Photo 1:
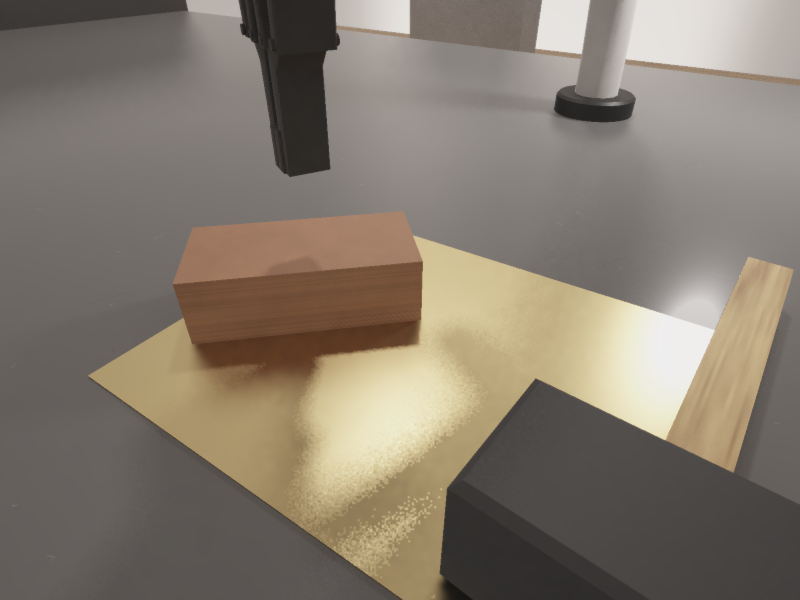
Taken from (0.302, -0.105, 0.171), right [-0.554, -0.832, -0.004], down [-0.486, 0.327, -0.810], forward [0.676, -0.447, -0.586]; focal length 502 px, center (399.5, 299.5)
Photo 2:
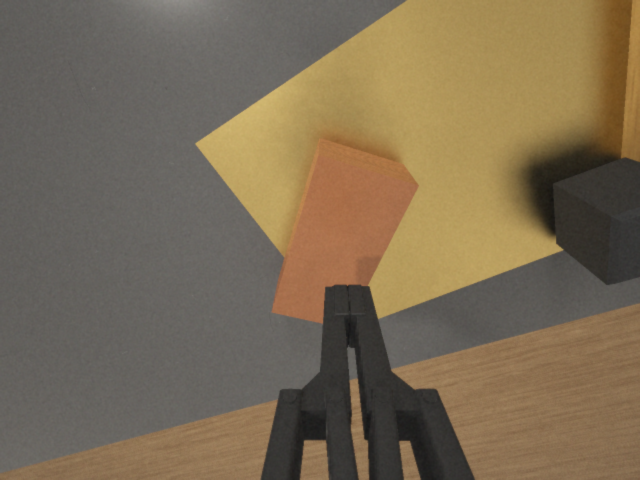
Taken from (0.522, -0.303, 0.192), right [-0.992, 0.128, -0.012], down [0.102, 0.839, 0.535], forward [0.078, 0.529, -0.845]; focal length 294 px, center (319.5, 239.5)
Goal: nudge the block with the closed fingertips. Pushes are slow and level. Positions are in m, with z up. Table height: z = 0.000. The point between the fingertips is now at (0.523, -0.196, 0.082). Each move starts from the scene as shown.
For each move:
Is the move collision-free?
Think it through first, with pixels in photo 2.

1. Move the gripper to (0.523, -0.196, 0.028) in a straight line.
Path of the gripper's tip: (346, 301) to (341, 243)
Height above the table: 0.082 m to 0.028 m
After 0.045 m, a finger hits the block at (352, 236).
Answer: No

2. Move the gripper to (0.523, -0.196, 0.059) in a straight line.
Path of the gripper's tip: (346, 301) to (344, 273)
Height above the table: 0.082 m to 0.059 m
Nothing is in the way.
Answer: Yes

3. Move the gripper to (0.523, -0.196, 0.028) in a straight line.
Path of the gripper's tip: (346, 301) to (341, 243)
Height above the table: 0.082 m to 0.028 m
After 0.045 m, a finger hits the block at (352, 236).
Answer: No

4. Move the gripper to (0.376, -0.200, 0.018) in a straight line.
Path of the gripper's tip: (346, 301) to (567, 207)
Height above the table: 0.082 m to 0.018 m
After 0.143 m, a finger hits the mallet at (611, 221).
Answer: No
